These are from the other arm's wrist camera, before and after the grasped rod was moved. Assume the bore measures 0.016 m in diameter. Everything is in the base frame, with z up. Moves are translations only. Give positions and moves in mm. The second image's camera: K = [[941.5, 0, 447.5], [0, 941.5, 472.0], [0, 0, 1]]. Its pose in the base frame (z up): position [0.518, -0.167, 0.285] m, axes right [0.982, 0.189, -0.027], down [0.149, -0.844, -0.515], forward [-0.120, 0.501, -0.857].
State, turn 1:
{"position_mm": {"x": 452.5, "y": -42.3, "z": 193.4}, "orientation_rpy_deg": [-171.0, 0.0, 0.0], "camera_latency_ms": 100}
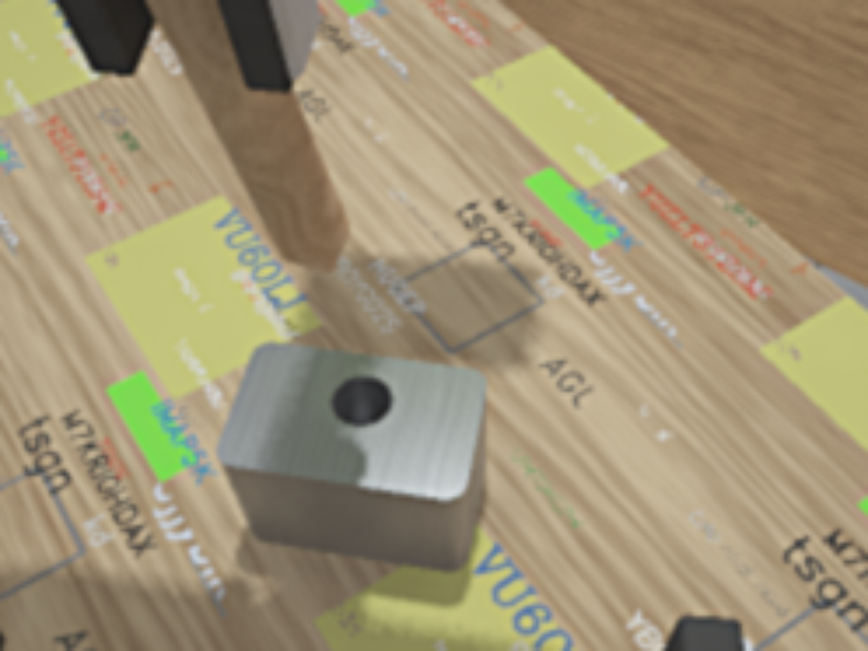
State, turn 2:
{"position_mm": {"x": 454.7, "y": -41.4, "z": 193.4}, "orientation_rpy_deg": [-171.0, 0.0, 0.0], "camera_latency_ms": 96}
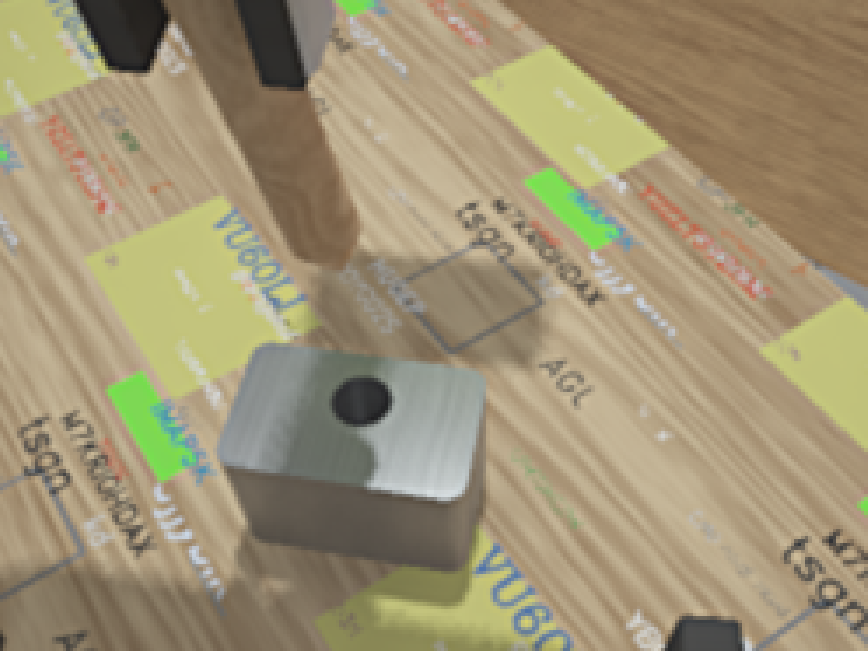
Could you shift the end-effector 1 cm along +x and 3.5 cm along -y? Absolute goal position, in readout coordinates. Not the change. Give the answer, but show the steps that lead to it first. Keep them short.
Now at {"x": 454.7, "y": -41.4, "z": 193.4}
Move by {"x": 10.0, "y": -35.0, "z": 0.0}
x: 454.7 + 10.0 = 464.7
y: -41.4 - 35.0 = -76.4
z: 193.4 + 0.0 = 193.4
So: {"x": 464.7, "y": -76.4, "z": 193.4}

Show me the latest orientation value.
[-171.0, 0.0, 0.0]
